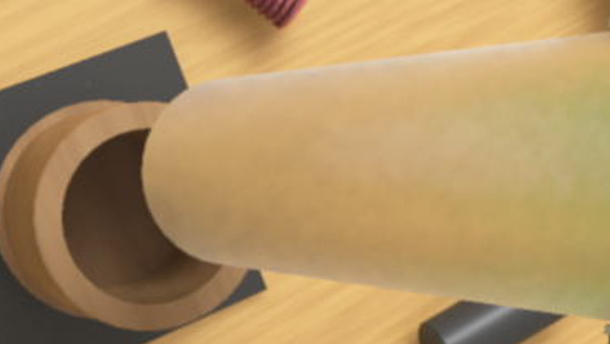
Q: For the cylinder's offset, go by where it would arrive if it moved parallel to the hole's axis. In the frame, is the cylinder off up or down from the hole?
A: up
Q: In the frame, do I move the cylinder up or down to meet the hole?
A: down
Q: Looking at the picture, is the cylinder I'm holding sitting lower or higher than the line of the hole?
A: higher
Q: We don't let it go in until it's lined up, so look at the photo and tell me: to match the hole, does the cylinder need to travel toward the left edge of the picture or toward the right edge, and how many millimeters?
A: Toward the left edge, 6.2 mm
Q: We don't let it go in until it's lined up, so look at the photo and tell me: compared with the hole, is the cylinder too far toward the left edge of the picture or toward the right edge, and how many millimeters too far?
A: Toward the right edge, 6.2 mm
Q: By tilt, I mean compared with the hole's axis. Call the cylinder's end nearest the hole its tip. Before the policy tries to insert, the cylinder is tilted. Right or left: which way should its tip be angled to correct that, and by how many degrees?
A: Right, 8.6 degrees
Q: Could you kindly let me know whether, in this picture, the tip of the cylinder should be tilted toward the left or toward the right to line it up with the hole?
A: The tip should be tilted toward the right.
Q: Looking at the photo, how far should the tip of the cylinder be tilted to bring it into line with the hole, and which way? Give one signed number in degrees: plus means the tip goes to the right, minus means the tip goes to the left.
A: 8.6°
